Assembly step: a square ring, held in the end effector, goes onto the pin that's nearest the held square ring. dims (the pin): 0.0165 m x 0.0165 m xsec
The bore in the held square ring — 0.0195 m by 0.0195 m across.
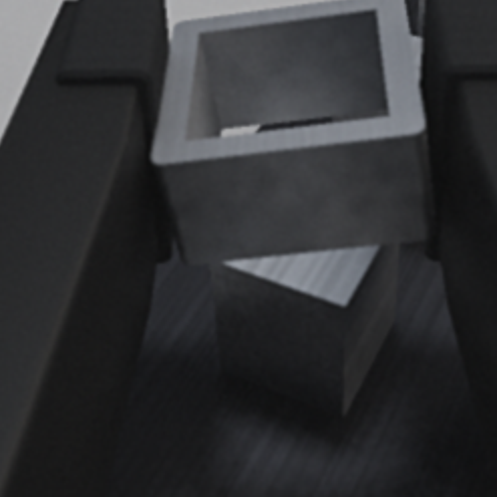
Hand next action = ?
Swing the square ring's rear end 8 deg right and 3 deg toward the camera, pivoting on its bottom. Turn it 26 deg clockwise, as seen from its rear end. Then guide it straight on.
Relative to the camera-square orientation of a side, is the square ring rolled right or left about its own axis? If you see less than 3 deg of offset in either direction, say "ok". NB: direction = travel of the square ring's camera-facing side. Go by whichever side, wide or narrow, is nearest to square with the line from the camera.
left
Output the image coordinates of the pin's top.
[307, 233]
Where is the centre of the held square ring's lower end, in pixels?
[305, 173]
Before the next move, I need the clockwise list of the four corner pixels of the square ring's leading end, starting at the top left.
[198, 117], [413, 90], [437, 241], [180, 268]
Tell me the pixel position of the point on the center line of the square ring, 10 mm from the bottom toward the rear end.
[291, 98]
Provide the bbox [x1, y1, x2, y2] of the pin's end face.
[209, 169, 401, 306]
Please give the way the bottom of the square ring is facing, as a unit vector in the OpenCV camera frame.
[0.17, 0.80, 0.57]
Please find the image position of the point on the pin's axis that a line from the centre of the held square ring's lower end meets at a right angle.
[306, 166]
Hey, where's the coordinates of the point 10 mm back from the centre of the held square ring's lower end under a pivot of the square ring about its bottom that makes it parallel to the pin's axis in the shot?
[304, 100]
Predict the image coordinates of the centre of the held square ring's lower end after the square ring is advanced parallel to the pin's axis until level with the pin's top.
[306, 239]
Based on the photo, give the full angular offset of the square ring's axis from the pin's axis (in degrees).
8
